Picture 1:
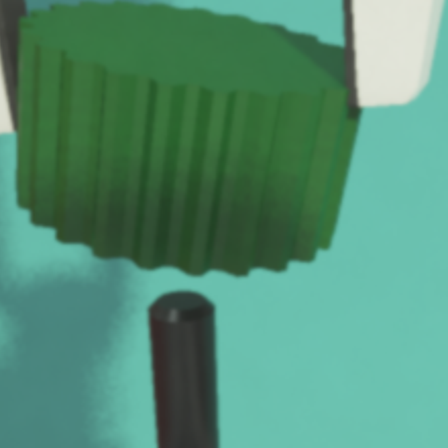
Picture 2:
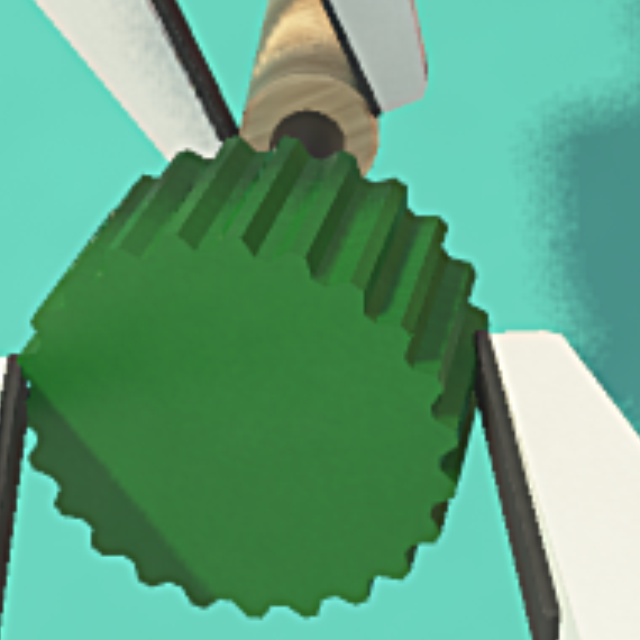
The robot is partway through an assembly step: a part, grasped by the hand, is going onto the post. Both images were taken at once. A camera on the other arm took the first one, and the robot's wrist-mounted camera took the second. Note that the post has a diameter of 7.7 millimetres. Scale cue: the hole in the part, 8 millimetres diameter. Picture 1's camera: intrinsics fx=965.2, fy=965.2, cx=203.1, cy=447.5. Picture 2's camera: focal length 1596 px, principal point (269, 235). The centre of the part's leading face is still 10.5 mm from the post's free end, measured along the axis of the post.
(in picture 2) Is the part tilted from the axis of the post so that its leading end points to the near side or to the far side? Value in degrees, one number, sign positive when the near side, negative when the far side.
1
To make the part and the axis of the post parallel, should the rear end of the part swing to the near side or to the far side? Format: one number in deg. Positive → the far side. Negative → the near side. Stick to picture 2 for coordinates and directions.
-1
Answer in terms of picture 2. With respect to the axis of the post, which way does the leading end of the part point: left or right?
Right
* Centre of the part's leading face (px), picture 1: (177, 206)
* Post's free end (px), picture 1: (181, 299)
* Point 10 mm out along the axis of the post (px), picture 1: (176, 211)
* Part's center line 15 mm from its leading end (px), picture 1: (195, 58)
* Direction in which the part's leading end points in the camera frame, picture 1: [-0.13, 0.81, 0.57]
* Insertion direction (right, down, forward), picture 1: [0.03, 0.85, 0.52]
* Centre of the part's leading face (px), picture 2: (284, 323)
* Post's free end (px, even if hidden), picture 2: (293, 261)
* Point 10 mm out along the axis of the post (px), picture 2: (285, 320)
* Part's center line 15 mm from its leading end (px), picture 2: (234, 427)
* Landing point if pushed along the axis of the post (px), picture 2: (292, 261)
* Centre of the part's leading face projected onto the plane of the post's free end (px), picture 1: (181, 299)
